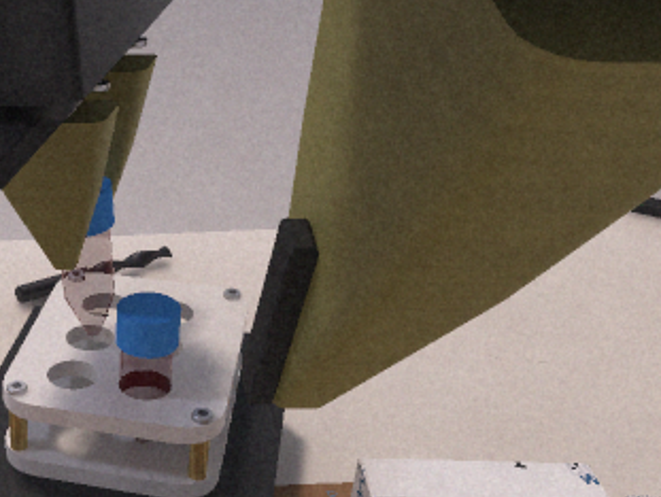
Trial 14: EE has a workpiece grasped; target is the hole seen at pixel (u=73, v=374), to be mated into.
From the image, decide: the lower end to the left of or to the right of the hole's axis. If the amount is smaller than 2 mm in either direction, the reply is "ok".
Right
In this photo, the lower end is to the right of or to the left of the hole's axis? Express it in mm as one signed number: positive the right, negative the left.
5.7
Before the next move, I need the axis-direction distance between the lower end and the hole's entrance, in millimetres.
10.4 mm
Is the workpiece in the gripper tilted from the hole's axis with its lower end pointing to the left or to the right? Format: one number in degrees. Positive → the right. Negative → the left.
6
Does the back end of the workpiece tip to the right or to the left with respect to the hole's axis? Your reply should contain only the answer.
Left
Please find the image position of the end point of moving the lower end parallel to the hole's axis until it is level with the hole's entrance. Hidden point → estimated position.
(93, 363)
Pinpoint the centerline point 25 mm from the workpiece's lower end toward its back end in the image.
(85, 252)
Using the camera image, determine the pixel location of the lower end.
(93, 332)
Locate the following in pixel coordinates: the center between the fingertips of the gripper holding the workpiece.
(81, 245)
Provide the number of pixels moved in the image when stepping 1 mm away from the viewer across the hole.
2.0
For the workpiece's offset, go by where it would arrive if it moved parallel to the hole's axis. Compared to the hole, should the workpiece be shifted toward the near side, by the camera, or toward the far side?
Toward the near side, 5.6 mm.
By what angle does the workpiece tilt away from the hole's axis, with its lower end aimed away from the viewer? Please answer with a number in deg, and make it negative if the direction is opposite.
-1
